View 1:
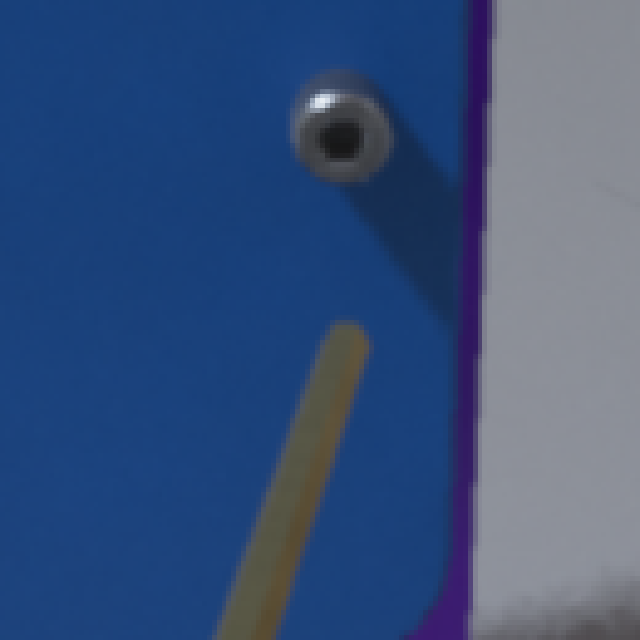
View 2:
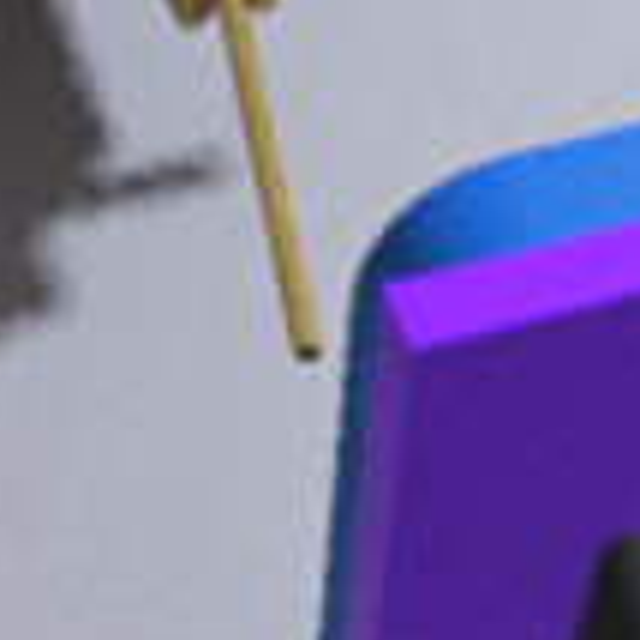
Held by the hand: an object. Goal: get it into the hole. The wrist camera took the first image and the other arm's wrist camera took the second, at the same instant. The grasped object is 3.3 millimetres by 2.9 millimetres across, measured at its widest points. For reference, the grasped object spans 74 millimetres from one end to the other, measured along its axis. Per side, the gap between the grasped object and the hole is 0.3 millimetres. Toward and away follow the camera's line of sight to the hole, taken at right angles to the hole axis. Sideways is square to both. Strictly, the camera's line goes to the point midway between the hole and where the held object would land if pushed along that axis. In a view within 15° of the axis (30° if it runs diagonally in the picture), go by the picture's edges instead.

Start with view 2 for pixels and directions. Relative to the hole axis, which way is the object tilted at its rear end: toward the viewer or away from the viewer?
Toward
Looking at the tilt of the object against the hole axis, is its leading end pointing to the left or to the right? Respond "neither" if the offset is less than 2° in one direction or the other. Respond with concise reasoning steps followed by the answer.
Leading end at (309, 355)
30 mm back along its center line: (259, 133)
If it were straight, that would be at (219, 156)
The difference has a component of 46.7 px to the right
At about 9.1 px/mm, that's 46.7 / 9.1 = 5.1 mm
Its rear end leans asin(5.1 / 30) = 10° that way, so its leading end points to the left
Final answer: Left
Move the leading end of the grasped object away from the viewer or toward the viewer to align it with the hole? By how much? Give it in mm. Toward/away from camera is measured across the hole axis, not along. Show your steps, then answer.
View 2: leading end at (309, 355), hole at (395, 518)
View 1: leading end at (347, 341), hole at (342, 142)
Let g be the gap along the axis, d the offset away from view 2's camera, and s the offset to the right in view 2
s ≈ -1.0 mm
In view 2 it looks 19.1 mm out along the axis: 0.85 g - 0.52 d = 19.1
In view 1 it looks 13.0 mm out along the axis: 0.4 g + 0.86 d - 0.32 s = 13.0
Solving: g = 24.5 mm, d = 3.3 mm
Final answer: Toward, 3.3 mm
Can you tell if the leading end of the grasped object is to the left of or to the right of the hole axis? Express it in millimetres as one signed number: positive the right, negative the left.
-1.0
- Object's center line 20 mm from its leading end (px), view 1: (303, 467)
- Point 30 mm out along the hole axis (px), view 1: (349, 333)
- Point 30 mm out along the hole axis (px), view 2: (292, 294)
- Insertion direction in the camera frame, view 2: [0.27, 0.79, -0.55]
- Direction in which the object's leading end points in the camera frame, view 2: [0.13, 0.86, -0.49]
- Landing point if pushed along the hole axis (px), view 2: (392, 539)
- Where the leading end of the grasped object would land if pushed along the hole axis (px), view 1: (341, 186)
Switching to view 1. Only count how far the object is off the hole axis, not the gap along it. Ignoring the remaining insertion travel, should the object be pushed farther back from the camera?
No.
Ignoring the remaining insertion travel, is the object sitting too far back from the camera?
Yes.
